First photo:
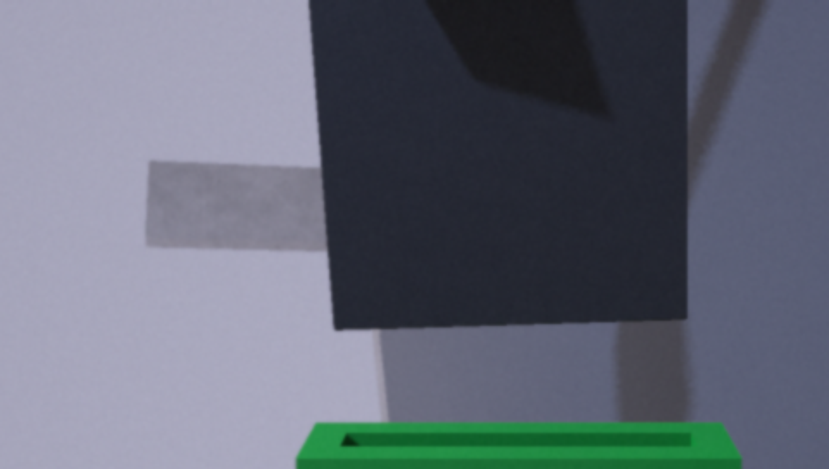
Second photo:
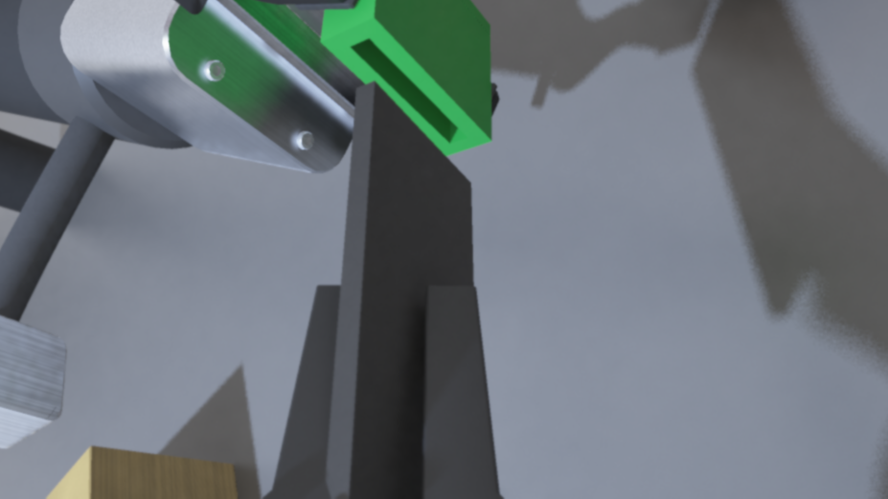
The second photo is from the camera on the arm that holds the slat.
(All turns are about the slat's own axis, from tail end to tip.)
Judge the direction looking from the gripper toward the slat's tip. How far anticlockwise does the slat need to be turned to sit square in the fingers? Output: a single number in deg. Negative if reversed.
-30
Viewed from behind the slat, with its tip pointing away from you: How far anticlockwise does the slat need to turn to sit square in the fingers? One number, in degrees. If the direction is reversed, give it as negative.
-30
